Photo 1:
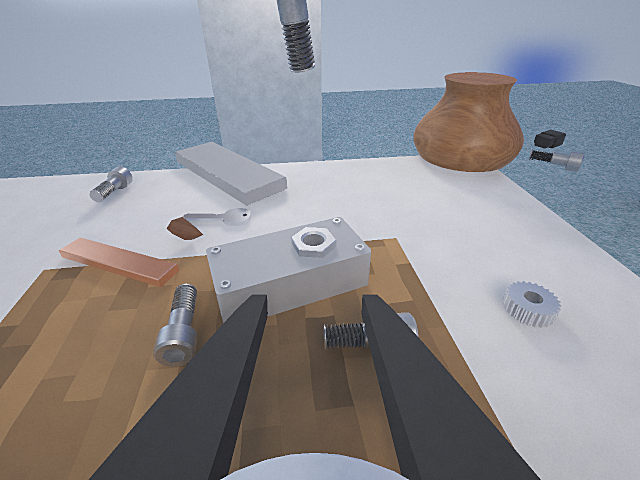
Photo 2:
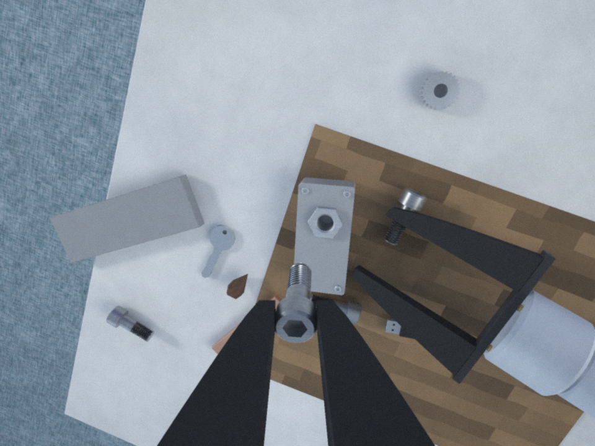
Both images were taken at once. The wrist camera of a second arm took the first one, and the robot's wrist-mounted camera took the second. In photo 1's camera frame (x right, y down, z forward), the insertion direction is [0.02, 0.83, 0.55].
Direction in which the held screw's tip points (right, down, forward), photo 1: [0.15, 0.72, 0.68]
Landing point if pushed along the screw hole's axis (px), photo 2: [318, 224]
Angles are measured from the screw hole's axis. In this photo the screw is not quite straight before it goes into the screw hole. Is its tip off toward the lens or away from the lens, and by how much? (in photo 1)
Away from the lens, 9.3°
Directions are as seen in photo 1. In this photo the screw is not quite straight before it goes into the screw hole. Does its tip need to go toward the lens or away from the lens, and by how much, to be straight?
Toward the lens, 9.3°
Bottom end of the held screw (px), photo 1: [302, 68]
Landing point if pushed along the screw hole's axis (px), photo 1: [308, 234]
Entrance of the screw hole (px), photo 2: [325, 223]
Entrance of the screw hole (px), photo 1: [313, 238]
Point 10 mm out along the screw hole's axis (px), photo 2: [323, 227]
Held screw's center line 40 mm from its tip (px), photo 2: [295, 323]
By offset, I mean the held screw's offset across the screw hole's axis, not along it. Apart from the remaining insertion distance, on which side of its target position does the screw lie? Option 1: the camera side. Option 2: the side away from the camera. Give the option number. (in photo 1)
2
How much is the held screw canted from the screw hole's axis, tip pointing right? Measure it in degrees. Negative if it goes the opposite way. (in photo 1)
7.5
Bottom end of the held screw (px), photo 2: [300, 271]
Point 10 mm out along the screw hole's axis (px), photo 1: [313, 223]
